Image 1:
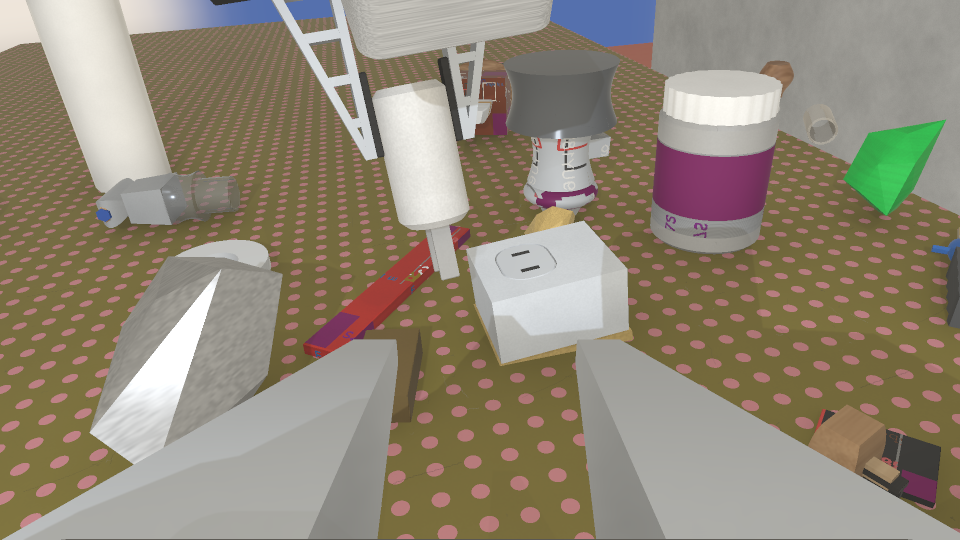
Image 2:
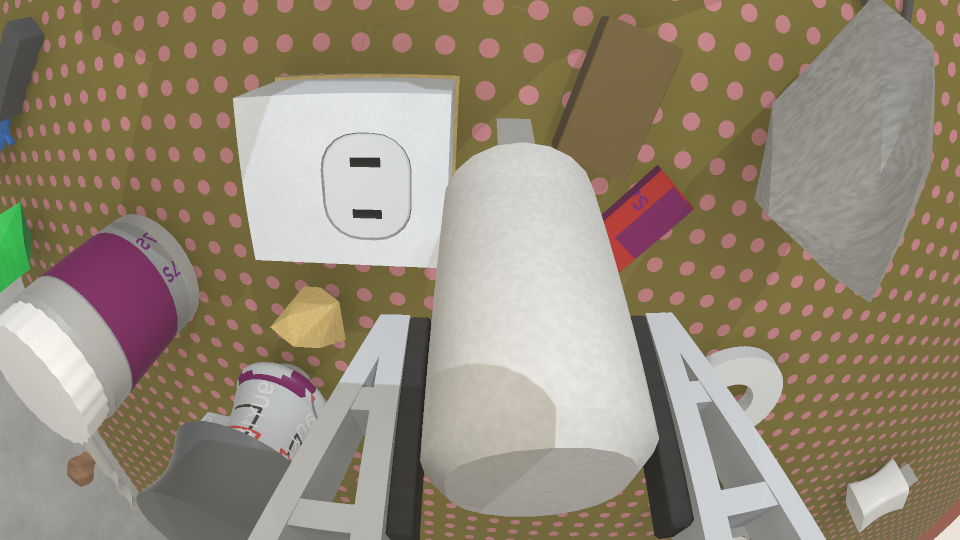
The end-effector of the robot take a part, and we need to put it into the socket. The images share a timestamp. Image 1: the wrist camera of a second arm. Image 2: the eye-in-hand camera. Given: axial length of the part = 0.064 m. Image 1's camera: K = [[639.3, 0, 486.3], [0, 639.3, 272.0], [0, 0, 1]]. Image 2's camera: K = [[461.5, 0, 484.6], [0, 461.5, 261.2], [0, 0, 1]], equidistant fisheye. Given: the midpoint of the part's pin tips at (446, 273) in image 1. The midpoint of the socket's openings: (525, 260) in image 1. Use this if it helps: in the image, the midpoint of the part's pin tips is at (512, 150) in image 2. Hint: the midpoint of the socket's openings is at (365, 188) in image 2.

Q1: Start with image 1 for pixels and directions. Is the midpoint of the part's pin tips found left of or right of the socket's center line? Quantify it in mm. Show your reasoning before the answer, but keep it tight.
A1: Leading end at (446, 273), socket at (525, 260)
Gap along the axis ≈ 10.6 mm
Pushed straight in, it lands at (451, 298)
Its miss has a component of 78.4 px left
Scale that way ≈ 2.71 px/mm
Offset = 78.4 / 2.71 = 28.9 mm
=> 28.9 mm left

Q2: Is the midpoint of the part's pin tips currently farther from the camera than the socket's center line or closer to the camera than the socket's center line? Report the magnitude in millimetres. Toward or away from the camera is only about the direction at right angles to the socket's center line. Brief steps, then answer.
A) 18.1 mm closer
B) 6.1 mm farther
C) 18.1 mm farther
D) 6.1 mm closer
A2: Image 1: leading end at (446, 273), socket at (525, 260)
Image 2: leading end at (512, 150), socket at (365, 188)
Let g be the gap along the axis, d the offset away from image 1's camera, and s the offset to the right in image 1
s ≈ -28.9 mm
In image 1 it looks -1.1 mm out along the axis: 0.86 g + 0.5 d + 0.03 s = -1.1
In image 2 it looks -21.0 mm out along the axis: 0.41 g + 0.85 d + 0.34 s = -21.0
Solving: g = 10.2 mm, d = -18.1 mm
=> A

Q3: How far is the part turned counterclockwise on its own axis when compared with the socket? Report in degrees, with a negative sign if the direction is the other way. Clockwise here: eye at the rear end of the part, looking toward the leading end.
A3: 4

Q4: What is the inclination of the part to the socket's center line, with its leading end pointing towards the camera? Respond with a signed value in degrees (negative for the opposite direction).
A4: 14

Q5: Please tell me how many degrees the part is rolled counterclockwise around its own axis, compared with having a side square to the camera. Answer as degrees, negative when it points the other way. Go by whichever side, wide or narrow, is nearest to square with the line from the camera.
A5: 9

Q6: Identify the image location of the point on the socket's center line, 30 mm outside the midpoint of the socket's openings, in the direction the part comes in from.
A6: (516, 188)

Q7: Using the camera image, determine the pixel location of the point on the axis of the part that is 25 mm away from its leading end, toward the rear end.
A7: (431, 203)

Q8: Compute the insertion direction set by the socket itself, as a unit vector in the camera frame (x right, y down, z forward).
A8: [0.14, 0.85, 0.51]

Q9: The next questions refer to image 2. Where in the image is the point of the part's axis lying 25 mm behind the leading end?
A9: (520, 233)

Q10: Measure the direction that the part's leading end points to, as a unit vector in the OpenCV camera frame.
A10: [0.00, -0.70, 0.72]

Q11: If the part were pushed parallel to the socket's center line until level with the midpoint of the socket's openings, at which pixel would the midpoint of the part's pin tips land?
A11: (508, 137)
